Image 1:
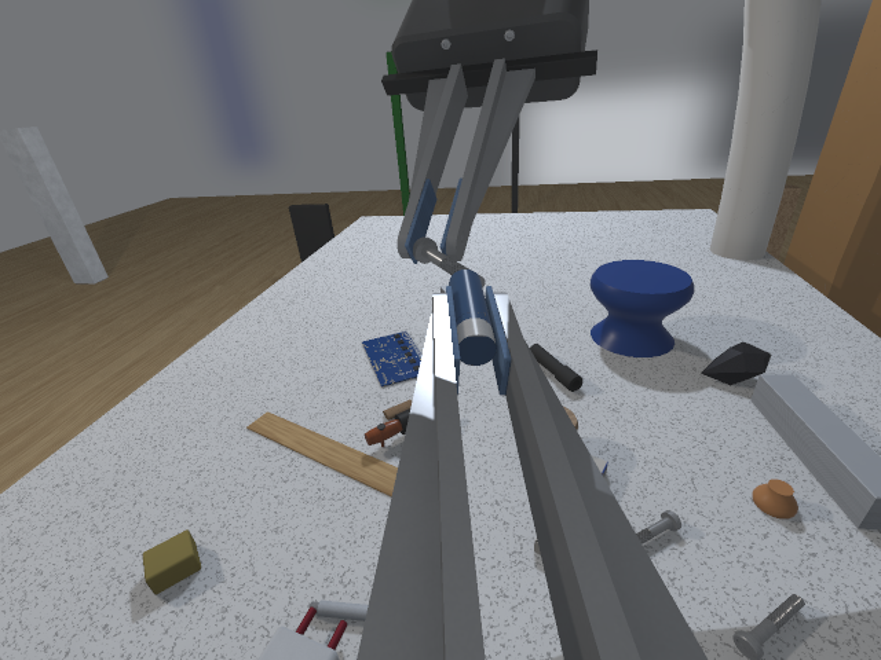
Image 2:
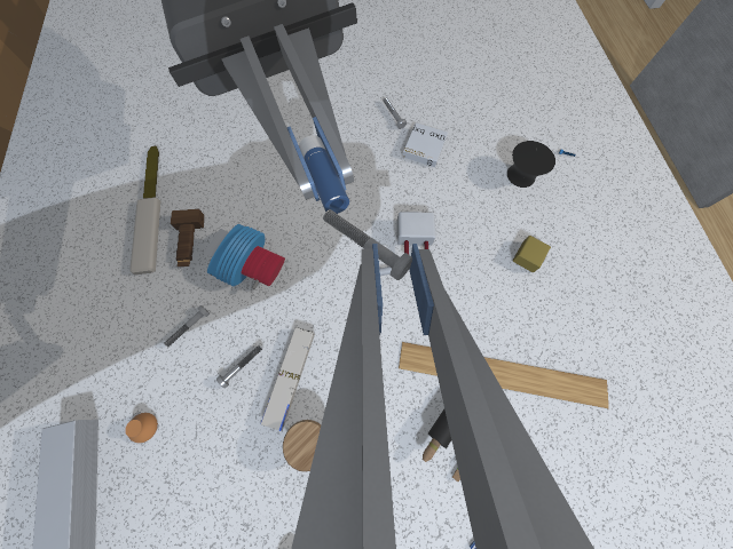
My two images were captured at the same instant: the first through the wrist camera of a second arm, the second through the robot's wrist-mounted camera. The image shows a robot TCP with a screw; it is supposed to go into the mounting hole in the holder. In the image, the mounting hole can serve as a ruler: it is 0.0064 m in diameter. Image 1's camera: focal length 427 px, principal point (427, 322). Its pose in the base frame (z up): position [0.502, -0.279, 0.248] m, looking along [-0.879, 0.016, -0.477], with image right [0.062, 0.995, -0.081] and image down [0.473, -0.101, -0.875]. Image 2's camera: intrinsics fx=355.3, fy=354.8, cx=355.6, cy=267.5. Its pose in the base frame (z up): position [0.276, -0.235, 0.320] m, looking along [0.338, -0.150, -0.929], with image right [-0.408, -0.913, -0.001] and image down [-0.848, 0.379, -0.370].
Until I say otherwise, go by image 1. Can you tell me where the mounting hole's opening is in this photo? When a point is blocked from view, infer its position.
(464, 282)

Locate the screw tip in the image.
(479, 284)

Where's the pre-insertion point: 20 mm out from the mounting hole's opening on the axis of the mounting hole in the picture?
(460, 258)

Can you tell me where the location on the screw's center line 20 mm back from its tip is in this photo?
(450, 266)

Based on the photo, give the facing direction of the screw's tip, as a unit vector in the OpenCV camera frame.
[0.50, 0.44, -0.75]

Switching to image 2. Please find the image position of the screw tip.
(327, 214)

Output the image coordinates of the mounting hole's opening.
(337, 205)

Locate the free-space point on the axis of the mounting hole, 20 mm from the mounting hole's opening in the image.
(353, 241)

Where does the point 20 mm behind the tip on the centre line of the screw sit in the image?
(361, 239)

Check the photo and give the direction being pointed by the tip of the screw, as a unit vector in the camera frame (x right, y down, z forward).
[-0.77, -0.56, 0.30]

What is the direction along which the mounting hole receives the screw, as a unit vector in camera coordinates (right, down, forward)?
[-0.35, -0.82, 0.44]

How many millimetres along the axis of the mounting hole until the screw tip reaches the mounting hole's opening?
1.5 mm

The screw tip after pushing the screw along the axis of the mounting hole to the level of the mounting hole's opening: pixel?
(326, 212)

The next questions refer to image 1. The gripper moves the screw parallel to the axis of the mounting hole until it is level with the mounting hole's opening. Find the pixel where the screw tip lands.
(479, 286)

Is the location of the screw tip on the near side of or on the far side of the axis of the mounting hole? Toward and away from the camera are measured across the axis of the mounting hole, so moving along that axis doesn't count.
far side

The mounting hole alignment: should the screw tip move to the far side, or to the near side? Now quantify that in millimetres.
near side, 2.8 mm
